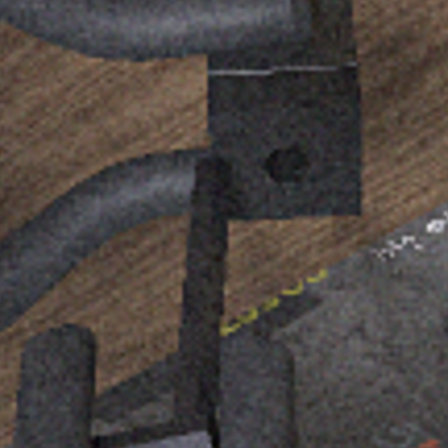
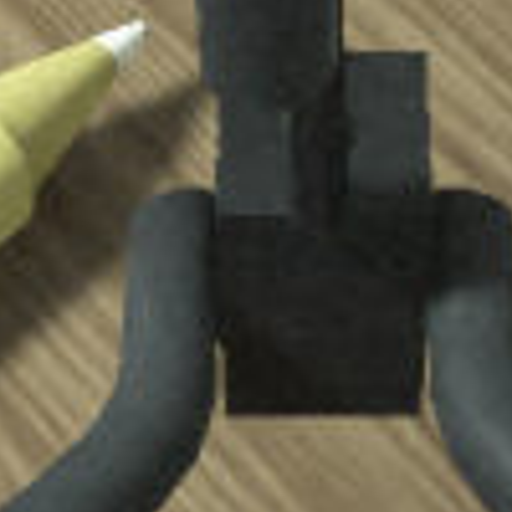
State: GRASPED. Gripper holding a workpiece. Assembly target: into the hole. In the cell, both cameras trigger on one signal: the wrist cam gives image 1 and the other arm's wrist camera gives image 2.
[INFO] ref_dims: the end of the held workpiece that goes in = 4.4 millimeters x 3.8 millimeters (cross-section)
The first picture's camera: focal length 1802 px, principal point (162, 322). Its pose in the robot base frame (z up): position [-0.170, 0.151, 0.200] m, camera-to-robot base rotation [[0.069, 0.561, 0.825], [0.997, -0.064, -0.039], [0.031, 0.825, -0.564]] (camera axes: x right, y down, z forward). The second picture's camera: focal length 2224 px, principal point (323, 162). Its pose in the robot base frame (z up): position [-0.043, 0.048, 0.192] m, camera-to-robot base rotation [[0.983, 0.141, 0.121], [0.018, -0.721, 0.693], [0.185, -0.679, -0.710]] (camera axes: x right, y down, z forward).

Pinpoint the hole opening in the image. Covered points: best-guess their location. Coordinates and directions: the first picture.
(286, 165)
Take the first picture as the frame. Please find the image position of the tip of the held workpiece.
(212, 169)
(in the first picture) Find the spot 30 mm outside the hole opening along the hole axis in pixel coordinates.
(297, 377)
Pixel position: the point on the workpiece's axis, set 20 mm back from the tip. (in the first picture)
(202, 300)
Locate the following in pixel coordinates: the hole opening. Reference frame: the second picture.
(323, 131)
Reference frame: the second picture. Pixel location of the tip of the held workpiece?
(319, 211)
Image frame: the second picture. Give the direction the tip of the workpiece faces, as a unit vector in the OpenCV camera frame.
[0.03, 0.63, 0.78]
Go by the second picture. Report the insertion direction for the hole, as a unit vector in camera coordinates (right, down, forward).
[0.00, 0.67, 0.74]
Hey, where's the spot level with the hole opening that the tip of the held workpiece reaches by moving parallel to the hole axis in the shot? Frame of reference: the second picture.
(319, 214)
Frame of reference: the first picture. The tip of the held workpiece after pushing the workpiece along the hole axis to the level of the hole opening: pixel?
(212, 167)
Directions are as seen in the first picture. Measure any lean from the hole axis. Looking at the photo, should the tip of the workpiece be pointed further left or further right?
It should be pointed further left.
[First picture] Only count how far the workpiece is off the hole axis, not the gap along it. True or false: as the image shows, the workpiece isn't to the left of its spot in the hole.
False
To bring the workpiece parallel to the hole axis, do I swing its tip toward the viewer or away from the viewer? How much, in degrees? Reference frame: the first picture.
Toward, 2 degrees
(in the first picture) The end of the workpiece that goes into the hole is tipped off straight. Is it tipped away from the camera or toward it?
away
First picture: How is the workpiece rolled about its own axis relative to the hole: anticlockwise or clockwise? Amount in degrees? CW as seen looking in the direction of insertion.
Anticlockwise, 16 degrees
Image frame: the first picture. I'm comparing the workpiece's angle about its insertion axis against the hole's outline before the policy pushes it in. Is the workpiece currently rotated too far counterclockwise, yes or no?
Yes.
